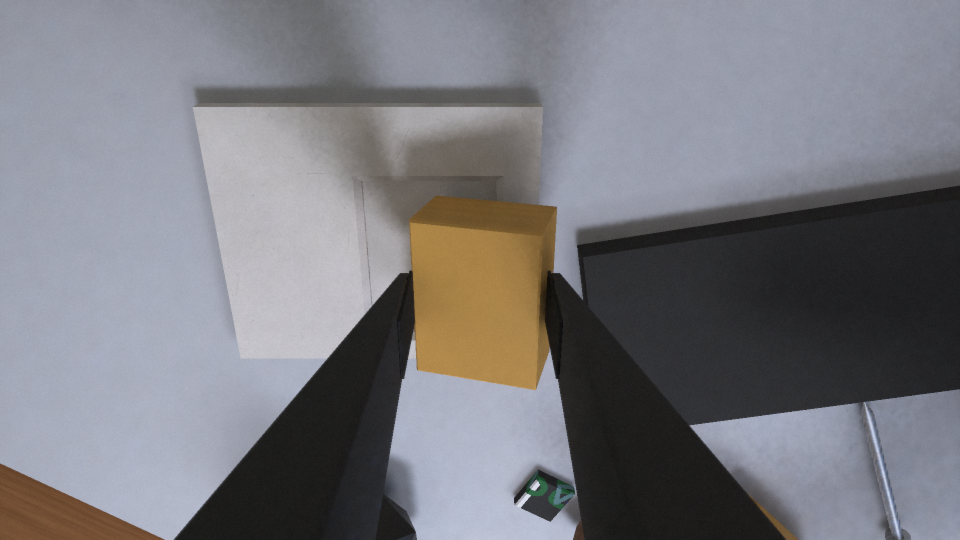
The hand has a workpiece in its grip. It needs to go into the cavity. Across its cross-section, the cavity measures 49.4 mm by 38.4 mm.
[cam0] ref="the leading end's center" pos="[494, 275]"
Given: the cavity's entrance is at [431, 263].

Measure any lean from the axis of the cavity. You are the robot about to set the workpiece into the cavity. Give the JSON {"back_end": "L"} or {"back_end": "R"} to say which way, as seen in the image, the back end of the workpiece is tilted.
{"back_end": "L"}
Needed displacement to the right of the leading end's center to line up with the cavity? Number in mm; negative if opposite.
-18.7
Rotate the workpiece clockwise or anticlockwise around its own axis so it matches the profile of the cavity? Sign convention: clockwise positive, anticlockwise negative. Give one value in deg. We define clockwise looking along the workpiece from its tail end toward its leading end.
0
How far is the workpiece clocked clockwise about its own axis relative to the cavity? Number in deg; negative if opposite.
0
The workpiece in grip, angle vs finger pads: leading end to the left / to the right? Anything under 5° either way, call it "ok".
Right
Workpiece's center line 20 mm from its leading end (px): [474, 307]
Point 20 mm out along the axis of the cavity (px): [425, 293]
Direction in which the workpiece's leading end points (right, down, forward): [0.28, -0.41, 0.87]
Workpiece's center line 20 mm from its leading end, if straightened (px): [496, 307]
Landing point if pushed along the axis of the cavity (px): [494, 264]
